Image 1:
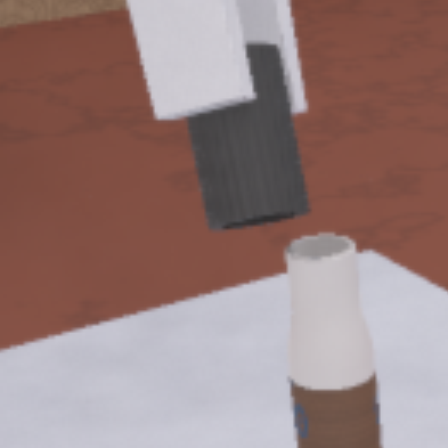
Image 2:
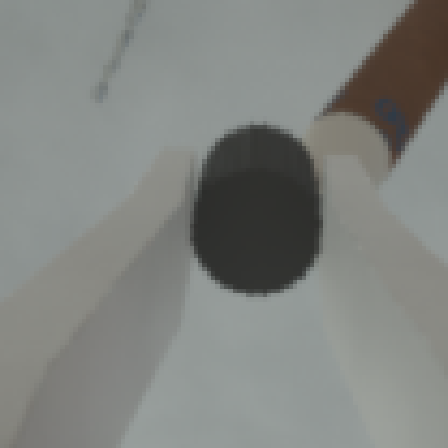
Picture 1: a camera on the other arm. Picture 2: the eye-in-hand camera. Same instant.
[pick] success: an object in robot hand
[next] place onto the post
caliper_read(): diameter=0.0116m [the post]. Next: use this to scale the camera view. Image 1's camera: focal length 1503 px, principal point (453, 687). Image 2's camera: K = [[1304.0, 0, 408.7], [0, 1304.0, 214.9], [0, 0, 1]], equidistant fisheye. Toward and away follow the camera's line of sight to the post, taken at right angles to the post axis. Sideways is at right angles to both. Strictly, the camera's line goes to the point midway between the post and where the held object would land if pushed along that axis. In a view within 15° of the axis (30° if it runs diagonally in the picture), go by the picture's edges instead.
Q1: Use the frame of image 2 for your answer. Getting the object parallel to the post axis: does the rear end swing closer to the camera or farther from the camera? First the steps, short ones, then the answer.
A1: Leading end at (258, 180)
20 mm back along its center line: (257, 221)
If it were straight, that would be at (202, 249)
The difference has a component of 47.1 px closer to the camera
At about 6.23 px/mm, that's 47.1 / 6.23 = 7.6 mm
Its rear end leans asin(7.6 / 20) = 22° that way, so its leading end points farther from the camera
Answer: farther

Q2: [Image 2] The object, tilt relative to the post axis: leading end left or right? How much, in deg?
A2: 10° left

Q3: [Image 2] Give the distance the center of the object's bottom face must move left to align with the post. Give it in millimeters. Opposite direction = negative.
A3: -8.0

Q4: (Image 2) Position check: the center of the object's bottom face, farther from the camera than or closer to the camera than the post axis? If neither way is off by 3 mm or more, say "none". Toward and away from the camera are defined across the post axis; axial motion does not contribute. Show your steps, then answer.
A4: Image 2: leading end at (258, 180), post at (299, 219)
Image 1: leading end at (259, 220), post at (320, 246)
Let g be the gap along the axis, d the offset away from image 2's camera, and s the offset to the right in image 2
s ≈ -8.0 mm
In image 2 it looks -1.0 mm out along the axis: 0.58 g + 0.82 d + 0.03 s = -1.0
In image 1 it looks 4.7 mm out along the axis: 0.94 g - 0.27 d + 0.21 s = 4.7
Solving: g = 5.4 mm, d = -4.8 mm
Answer: closer
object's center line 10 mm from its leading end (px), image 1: (246, 155)
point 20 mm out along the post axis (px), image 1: (308, 120)
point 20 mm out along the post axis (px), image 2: (249, 288)
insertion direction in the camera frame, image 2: [0.27, -0.46, 0.84]
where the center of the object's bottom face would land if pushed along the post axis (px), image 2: (272, 164)
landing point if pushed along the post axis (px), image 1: (263, 253)
